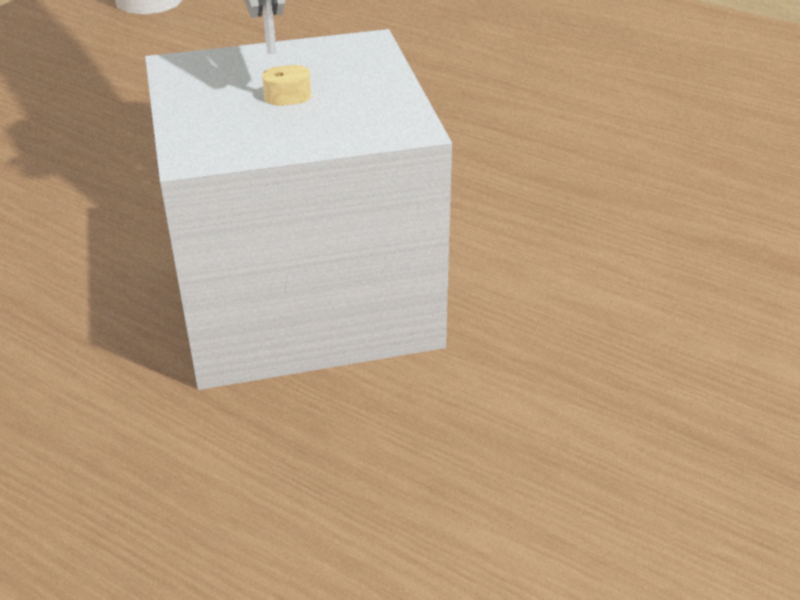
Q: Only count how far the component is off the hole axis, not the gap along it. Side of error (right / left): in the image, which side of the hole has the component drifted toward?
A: Left

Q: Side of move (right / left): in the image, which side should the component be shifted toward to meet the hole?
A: Right
